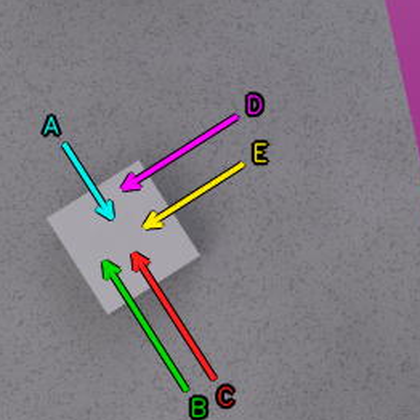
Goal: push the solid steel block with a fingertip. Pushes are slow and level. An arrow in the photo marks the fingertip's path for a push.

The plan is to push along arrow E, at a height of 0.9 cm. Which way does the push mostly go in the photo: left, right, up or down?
left

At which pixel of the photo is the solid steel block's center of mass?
[126, 240]

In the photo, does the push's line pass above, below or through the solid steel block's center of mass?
Through it

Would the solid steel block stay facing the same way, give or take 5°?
Yes.
